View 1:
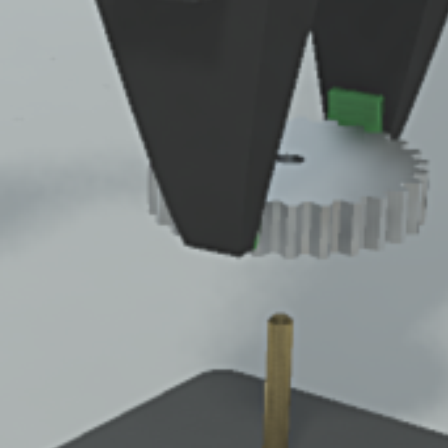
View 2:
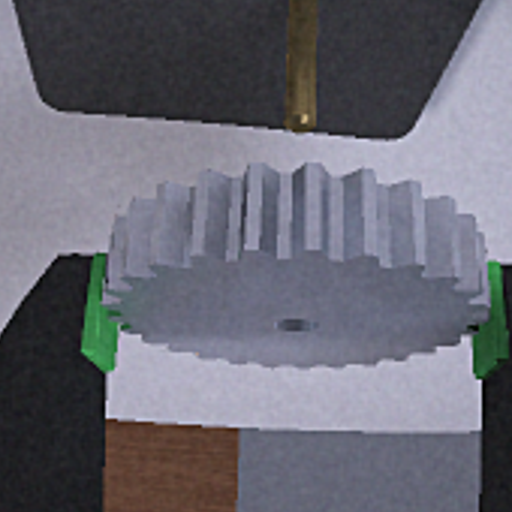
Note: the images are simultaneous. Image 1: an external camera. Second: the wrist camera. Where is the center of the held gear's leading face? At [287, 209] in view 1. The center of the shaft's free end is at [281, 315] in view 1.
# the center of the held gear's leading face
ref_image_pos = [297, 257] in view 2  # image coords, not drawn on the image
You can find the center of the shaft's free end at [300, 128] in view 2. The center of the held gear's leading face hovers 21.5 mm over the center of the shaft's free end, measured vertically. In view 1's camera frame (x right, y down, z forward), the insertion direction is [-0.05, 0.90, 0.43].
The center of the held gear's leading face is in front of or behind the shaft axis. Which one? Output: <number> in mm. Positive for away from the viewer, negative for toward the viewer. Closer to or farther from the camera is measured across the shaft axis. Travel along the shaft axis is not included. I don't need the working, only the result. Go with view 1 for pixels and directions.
0
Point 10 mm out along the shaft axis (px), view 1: [283, 267]
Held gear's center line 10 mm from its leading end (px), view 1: [289, 159]
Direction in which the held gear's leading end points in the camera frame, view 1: [-0.05, 0.90, 0.43]
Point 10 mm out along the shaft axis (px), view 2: [299, 184]
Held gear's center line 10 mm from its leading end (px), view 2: [295, 325]
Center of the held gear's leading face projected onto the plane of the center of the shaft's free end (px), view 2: [300, 129]
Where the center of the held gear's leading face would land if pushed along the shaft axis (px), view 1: [282, 316]

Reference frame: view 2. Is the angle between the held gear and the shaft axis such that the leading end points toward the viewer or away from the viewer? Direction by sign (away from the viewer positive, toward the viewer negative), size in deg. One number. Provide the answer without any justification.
0
